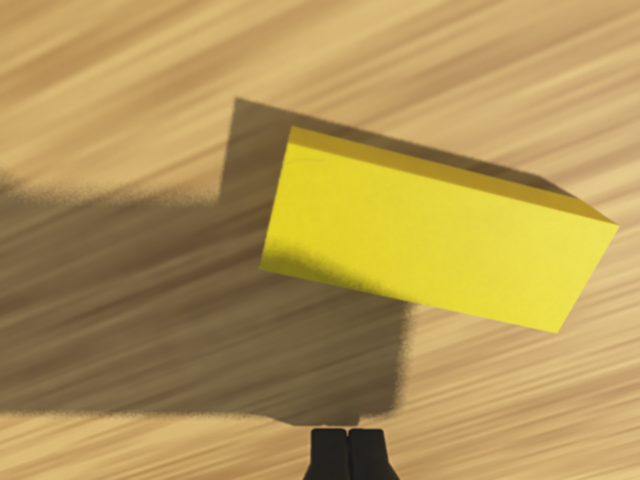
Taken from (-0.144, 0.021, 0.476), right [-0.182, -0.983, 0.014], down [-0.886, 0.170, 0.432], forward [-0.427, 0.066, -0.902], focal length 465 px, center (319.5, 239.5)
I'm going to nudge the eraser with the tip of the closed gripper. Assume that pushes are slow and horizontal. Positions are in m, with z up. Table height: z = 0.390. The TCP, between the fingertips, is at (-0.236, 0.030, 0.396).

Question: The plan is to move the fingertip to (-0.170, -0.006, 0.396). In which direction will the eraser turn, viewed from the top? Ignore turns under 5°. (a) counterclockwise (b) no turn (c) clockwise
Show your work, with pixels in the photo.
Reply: The push goes from (346, 440) to (490, 147).
In the photo, it goes mostly up.
The center of mass is at (428, 232).
The push's line passes right of the center of mass.
Pushing up, right of the center of mass, turns it counterclockwise.
Answer: a
